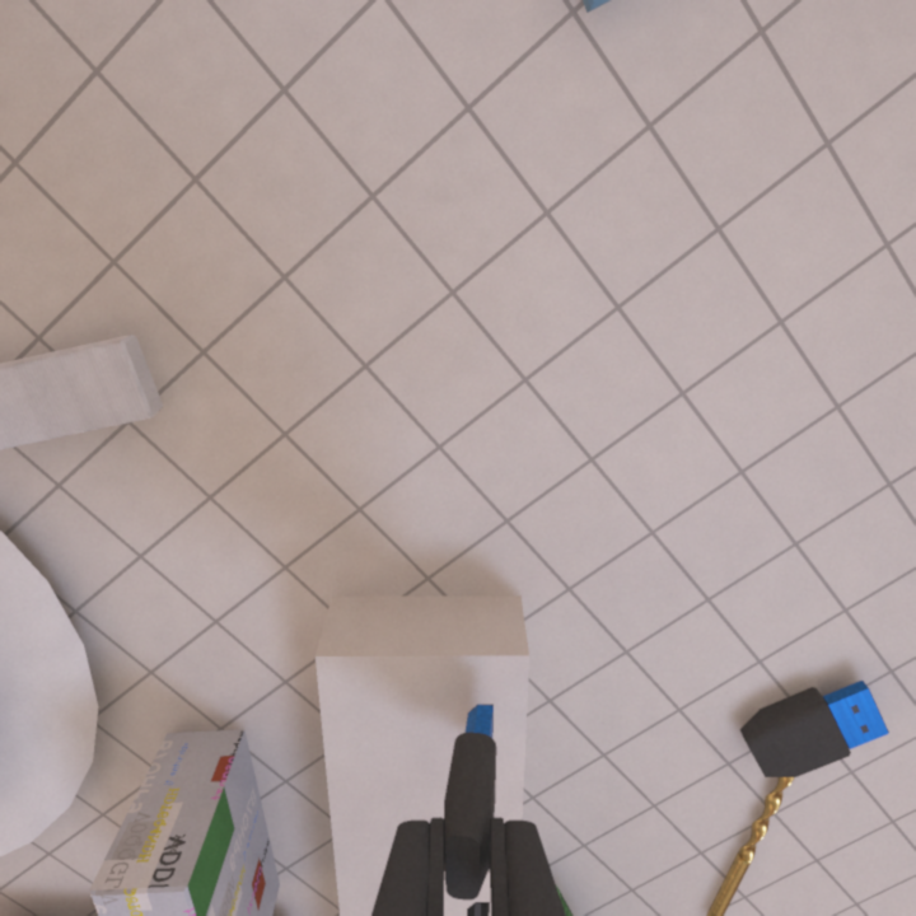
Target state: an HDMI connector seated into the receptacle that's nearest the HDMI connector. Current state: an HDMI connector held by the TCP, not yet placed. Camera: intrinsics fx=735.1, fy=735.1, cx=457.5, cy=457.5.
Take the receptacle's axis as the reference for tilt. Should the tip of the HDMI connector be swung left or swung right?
It should be swung left.
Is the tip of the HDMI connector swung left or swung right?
It's swung right.
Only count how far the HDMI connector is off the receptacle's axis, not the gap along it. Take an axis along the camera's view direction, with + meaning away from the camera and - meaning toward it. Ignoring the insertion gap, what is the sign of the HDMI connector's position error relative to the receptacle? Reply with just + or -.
-
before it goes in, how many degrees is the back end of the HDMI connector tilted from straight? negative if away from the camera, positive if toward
+2°
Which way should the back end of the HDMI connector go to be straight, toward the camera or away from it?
Away from the camera, by 2°.
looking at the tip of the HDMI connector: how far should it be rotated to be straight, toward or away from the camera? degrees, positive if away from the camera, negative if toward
-2°
